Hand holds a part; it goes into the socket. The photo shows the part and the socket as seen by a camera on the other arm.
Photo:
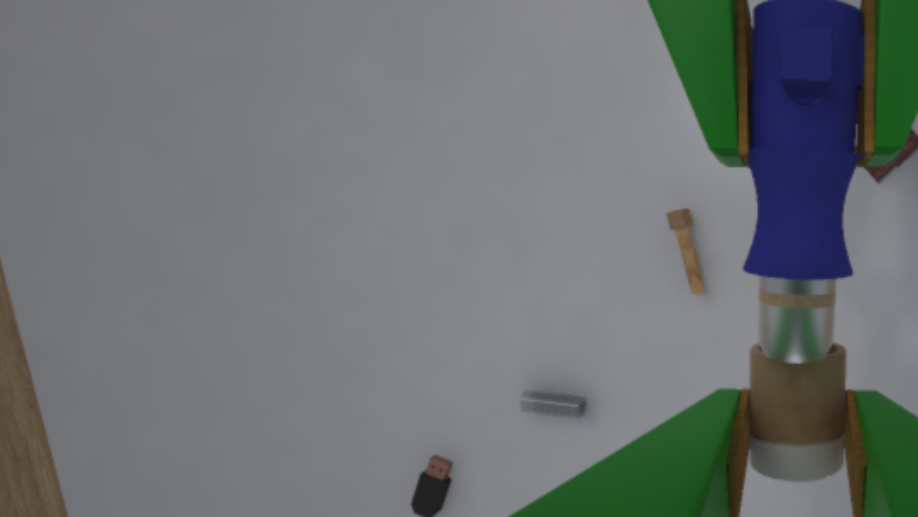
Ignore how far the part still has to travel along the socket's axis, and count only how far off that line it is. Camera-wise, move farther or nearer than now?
Farther
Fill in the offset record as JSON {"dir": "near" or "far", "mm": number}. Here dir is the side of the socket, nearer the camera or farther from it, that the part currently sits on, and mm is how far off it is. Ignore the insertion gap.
{"dir": "near", "mm": 7.7}
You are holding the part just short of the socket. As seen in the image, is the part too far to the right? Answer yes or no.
No
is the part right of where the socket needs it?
no
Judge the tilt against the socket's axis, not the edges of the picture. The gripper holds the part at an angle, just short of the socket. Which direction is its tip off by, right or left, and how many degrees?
Left, 2 degrees
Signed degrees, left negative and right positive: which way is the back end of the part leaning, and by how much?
+2°
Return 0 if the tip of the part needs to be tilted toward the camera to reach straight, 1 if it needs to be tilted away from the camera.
0
